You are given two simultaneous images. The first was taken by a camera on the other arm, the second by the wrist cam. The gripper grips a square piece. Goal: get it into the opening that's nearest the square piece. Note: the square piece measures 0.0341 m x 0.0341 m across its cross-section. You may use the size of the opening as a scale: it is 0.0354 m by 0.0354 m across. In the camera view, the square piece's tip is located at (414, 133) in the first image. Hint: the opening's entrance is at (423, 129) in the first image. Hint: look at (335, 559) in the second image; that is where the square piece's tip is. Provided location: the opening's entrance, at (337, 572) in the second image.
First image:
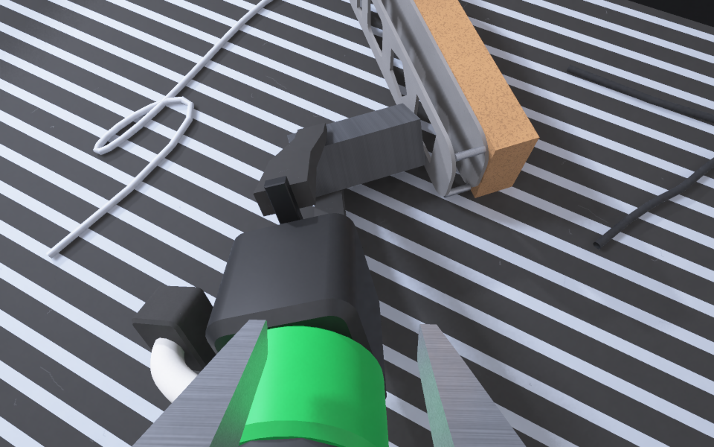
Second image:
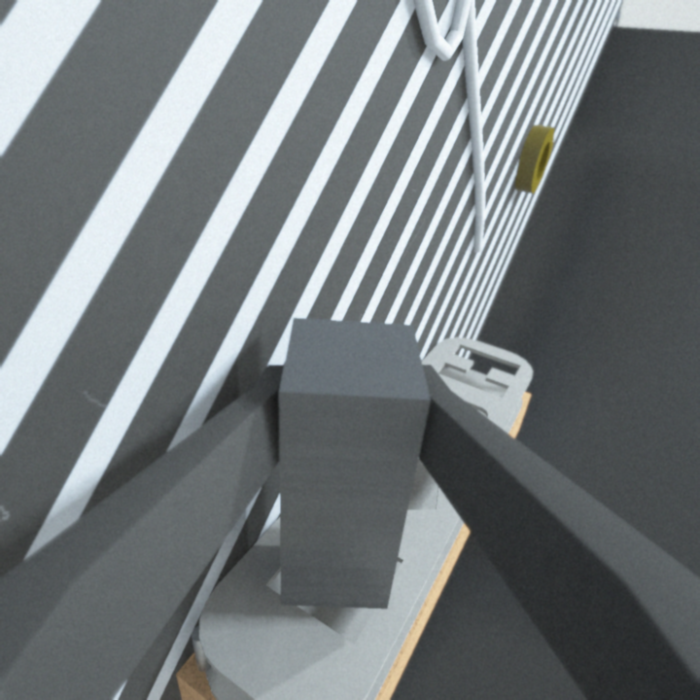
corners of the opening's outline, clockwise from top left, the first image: (416, 93), (436, 134), (429, 163), (412, 125)
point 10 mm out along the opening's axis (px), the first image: (410, 133)
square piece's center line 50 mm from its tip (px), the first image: (346, 153)
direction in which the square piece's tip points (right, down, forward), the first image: [0.95, -0.29, 0.12]
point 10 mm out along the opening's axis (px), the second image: (338, 554)
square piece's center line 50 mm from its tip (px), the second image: (345, 454)
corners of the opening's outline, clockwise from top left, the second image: (323, 514), (403, 560), (354, 644), (265, 585)
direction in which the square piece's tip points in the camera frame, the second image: [-0.07, 0.84, 0.54]
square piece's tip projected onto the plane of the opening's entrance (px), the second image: (334, 571)
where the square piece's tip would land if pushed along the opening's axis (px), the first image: (423, 130)
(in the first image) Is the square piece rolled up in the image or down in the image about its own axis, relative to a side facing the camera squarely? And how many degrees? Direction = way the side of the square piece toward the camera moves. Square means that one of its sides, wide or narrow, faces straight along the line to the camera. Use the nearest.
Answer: down, 26°
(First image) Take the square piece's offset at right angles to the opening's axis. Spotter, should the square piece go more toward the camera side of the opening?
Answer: Yes
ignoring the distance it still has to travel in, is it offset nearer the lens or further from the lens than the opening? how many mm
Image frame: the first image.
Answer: further from the lens, 0.7 mm
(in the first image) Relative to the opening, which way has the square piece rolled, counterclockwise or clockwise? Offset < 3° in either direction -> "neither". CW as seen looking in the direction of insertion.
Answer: counterclockwise
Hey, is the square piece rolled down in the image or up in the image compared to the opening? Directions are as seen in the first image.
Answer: up
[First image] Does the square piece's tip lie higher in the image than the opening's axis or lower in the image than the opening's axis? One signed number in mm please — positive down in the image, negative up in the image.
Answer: 0.8
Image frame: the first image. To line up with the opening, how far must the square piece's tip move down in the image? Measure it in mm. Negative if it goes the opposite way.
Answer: -0.8
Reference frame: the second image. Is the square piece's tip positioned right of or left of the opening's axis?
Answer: left
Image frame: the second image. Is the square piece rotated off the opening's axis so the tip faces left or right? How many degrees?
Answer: 0°
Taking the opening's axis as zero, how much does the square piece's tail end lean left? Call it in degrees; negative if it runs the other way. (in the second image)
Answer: 0
